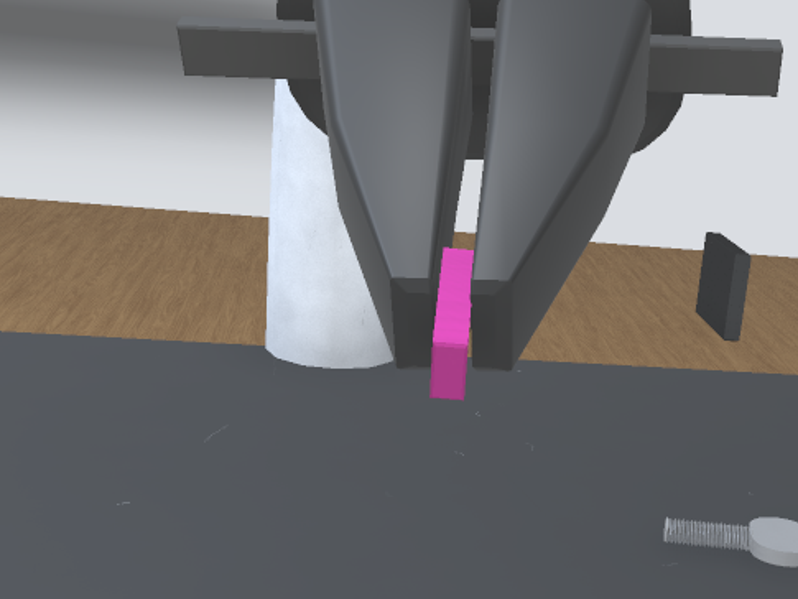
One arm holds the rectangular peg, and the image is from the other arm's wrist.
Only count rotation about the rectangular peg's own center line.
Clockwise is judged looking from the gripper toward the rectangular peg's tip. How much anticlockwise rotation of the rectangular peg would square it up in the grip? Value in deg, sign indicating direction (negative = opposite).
-5

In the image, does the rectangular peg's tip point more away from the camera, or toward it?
toward
